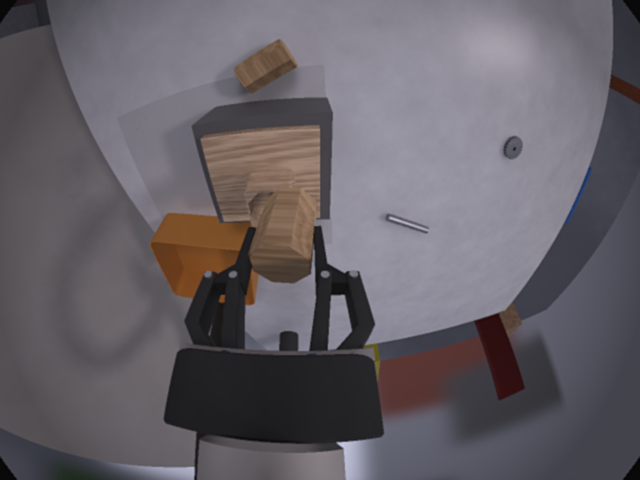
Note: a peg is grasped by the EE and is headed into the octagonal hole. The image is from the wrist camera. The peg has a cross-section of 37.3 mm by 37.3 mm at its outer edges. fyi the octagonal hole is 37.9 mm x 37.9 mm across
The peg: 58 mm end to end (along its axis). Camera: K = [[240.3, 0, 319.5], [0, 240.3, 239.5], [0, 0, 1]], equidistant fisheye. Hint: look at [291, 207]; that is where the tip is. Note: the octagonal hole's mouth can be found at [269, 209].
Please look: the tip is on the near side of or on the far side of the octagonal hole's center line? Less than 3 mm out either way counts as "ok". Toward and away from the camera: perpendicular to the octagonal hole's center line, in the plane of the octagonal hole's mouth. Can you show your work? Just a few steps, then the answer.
Tip at [291, 207], octagonal hole at [269, 209]
Gap along the axis ≈ 25.3 mm
Pushed straight in, it lands at [293, 189]
Its miss has a component of 23.4 px to the near side
Scale that way ≈ 0.92 px/mm
Offset = 23.4 / 0.92 = 25.4 mm
Answer: near side

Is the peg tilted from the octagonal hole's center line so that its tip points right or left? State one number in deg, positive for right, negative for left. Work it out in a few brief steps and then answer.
Tip at [291, 207]
50 mm back along its center line: [281, 256]
If it were straight, that would be at [288, 256]
The difference has a component of 6.4 px left
At about 1.61 px/mm, that's 6.4 / 1.61 = 4.0 mm
Its back end leans asin(4.0 / 50) = 5° that way, so its tip points right
Answer: 5

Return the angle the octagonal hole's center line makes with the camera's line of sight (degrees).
39°

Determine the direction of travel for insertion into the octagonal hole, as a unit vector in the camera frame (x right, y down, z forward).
[-0.04, -0.71, 0.71]

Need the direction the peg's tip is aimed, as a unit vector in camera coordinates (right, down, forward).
[0.04, -0.71, 0.71]

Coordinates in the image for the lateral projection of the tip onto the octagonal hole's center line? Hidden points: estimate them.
[266, 228]
